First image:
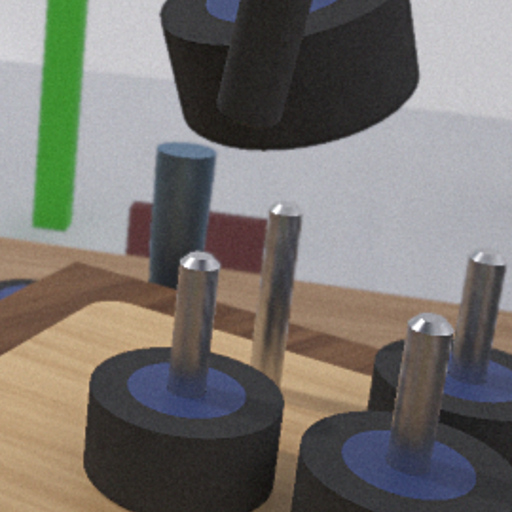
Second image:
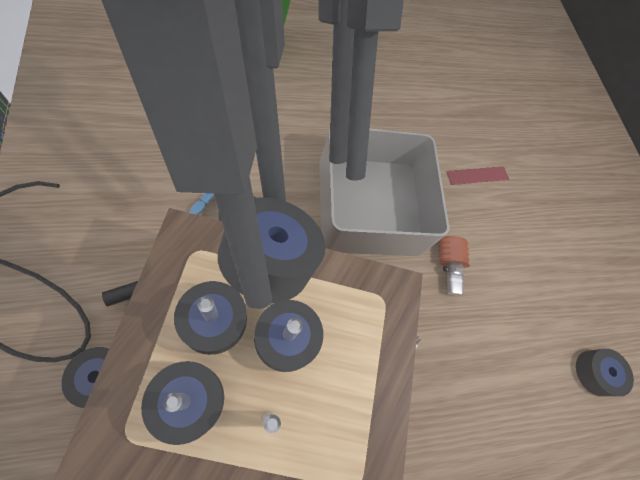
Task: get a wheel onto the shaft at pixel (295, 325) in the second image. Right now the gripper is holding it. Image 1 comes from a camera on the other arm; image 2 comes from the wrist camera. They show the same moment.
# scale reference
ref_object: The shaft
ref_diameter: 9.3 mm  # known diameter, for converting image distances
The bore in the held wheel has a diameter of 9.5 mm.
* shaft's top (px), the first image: (200, 255)
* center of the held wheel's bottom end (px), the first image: (298, 92)
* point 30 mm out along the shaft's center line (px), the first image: (214, 130)
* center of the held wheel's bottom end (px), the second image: (264, 262)
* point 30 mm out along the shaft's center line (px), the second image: (301, 315)
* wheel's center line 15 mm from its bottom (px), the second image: (273, 243)
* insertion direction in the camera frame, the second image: [-0.17, 0.38, 0.91]
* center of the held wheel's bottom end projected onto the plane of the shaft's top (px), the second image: (262, 286)
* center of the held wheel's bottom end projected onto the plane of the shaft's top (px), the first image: (271, 307)
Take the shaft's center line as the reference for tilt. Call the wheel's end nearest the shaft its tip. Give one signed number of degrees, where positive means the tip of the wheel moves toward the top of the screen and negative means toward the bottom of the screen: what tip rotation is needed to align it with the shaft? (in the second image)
18
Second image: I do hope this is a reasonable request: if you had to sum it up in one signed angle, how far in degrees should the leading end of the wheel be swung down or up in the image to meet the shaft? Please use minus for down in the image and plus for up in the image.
+18°
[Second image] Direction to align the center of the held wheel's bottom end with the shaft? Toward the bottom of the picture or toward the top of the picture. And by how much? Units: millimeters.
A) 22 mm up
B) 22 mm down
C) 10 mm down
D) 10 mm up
B
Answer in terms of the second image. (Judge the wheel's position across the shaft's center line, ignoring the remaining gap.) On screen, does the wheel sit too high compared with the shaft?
Yes
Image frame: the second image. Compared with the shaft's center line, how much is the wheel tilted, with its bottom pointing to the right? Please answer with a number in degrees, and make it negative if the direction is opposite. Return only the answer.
-13
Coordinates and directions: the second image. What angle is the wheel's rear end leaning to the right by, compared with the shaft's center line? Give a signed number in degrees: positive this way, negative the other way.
13
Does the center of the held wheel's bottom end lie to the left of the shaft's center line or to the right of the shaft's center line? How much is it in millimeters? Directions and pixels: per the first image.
16 mm right
